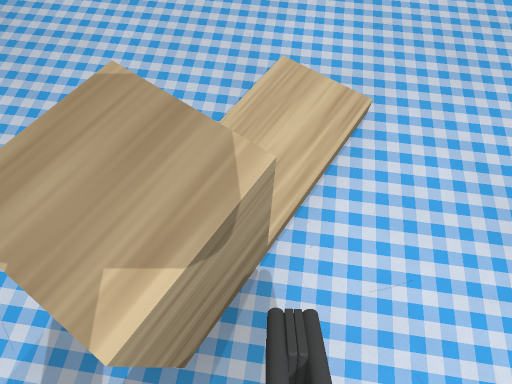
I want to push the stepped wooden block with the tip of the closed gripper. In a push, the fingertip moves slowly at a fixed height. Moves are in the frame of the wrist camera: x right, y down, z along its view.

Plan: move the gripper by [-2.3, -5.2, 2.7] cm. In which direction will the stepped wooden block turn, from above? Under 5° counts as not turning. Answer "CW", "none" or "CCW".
CCW

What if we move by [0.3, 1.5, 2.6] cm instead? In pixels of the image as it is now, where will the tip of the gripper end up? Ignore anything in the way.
[293, 347]
